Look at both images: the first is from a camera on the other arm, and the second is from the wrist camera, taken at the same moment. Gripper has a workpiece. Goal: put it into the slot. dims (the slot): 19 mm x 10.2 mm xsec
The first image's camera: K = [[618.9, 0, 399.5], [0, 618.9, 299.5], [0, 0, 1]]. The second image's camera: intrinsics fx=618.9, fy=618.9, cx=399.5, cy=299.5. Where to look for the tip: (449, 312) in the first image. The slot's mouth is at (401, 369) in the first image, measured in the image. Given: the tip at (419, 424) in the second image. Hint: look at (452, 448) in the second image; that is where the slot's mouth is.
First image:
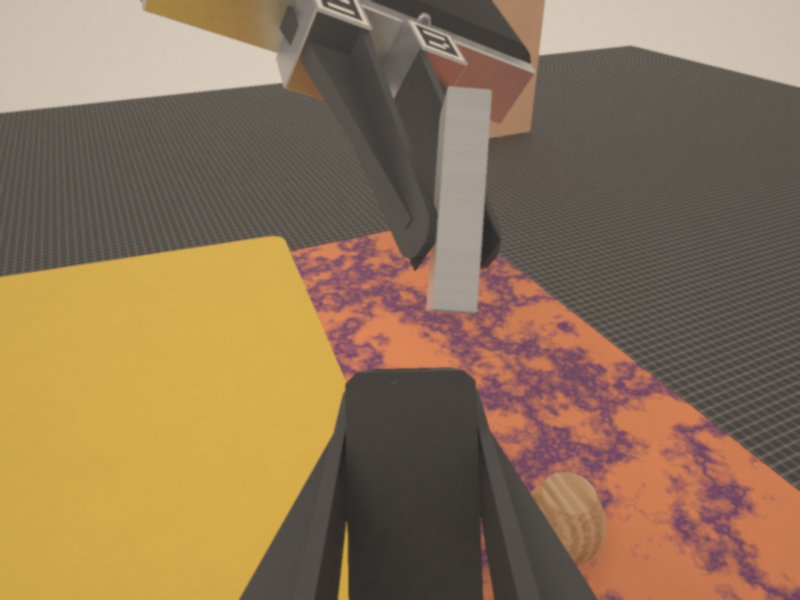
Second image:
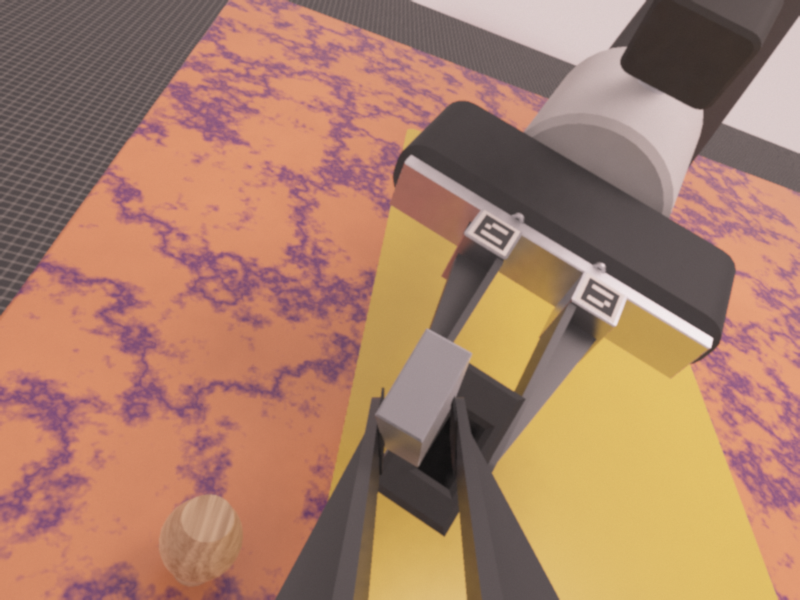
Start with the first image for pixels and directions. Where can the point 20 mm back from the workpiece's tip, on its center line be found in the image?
(455, 225)
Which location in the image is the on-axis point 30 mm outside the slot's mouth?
(398, 237)
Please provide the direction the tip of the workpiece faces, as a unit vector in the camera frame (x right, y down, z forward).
[-0.07, 1.00, -0.04]
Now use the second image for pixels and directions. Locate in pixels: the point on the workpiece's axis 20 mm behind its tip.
(421, 410)
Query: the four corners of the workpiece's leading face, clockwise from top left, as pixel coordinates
(421, 384), (453, 402), (417, 467), (384, 447)
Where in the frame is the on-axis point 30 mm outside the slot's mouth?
(469, 446)
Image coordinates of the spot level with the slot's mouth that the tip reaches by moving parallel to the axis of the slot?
(416, 427)
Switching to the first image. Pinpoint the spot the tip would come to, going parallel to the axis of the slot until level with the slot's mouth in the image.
(451, 368)
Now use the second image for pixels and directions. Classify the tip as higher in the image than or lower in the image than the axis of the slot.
higher
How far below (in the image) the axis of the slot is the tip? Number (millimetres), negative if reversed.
-5.5
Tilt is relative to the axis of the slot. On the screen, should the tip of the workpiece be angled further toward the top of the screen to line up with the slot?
Yes
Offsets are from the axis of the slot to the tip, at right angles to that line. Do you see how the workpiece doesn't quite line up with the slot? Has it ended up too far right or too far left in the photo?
It's ended up too far left.
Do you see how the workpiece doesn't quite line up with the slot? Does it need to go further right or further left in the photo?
It needs to go further right.
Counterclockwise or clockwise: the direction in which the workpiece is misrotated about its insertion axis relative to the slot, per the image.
counterclockwise
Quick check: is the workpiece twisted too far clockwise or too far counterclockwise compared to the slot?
counterclockwise
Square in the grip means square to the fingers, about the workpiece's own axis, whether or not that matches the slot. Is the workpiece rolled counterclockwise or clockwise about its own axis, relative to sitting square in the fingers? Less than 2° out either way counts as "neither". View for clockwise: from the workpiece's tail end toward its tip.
clockwise
